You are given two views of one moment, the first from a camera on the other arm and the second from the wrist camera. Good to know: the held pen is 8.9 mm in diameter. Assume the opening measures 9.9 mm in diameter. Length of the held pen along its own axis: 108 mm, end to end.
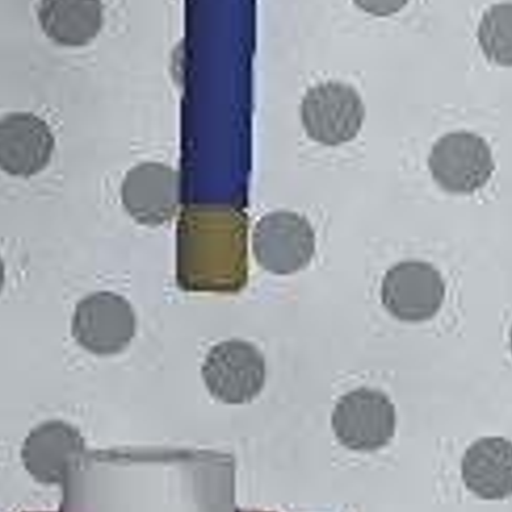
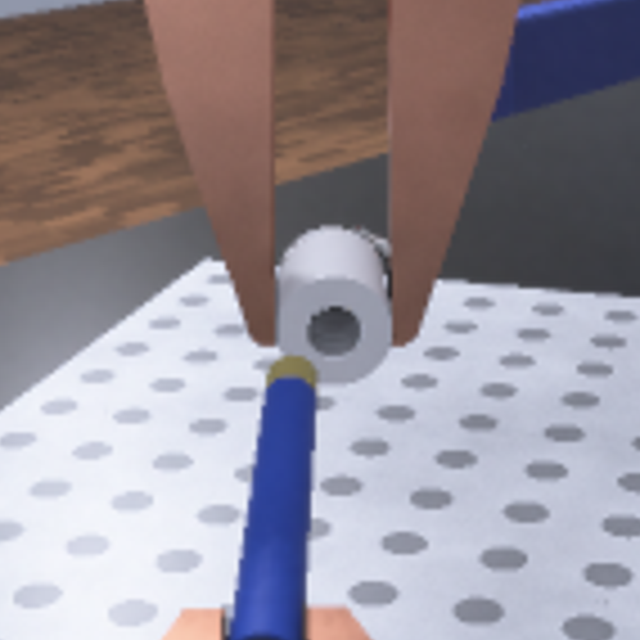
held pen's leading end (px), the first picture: (210, 292)
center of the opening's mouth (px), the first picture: (148, 455)
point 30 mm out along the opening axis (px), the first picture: (148, 214)
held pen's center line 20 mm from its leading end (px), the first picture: (216, 131)
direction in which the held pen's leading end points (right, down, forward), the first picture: [-0.03, 1.00, 0.02]
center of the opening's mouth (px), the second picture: (334, 332)
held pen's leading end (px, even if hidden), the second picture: (292, 376)
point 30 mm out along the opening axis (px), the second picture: (338, 399)
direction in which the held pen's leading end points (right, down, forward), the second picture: [0.04, -0.37, 0.93]
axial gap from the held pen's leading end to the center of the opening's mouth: 20.3 mm
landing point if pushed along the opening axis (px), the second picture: (293, 333)
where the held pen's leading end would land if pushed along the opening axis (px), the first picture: (210, 455)
